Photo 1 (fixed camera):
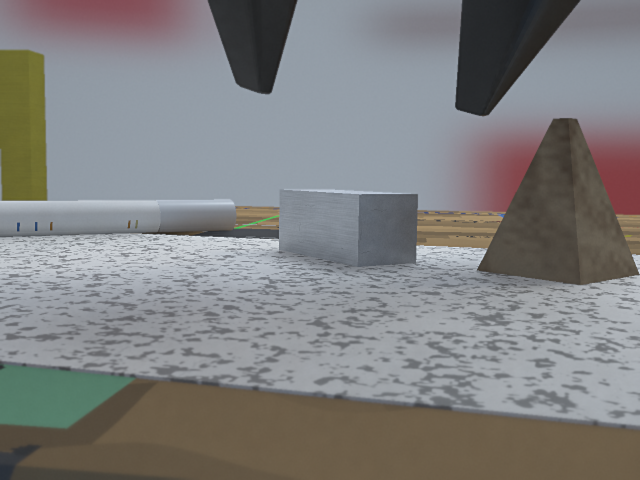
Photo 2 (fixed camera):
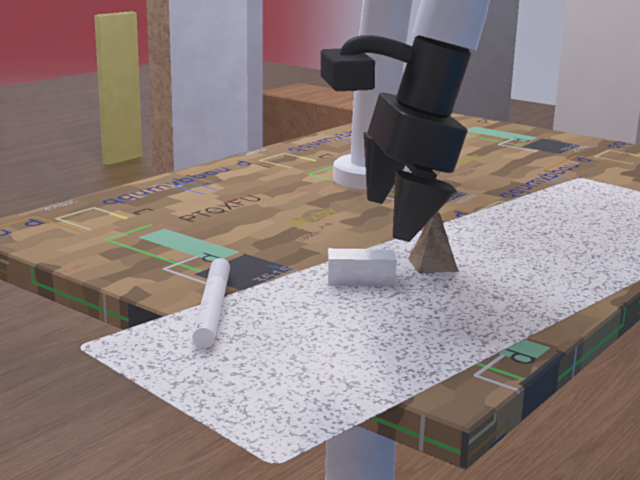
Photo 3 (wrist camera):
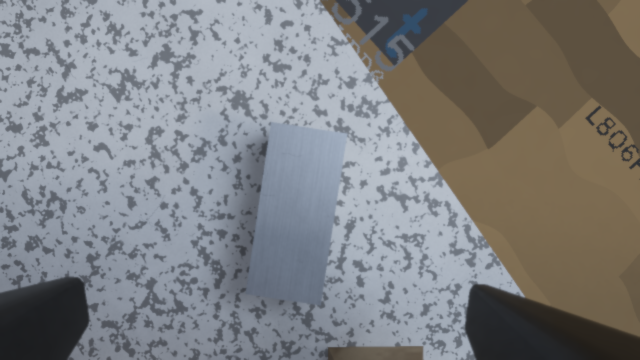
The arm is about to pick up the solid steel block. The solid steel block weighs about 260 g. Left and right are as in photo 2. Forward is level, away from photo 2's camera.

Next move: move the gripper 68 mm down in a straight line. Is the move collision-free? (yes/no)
no
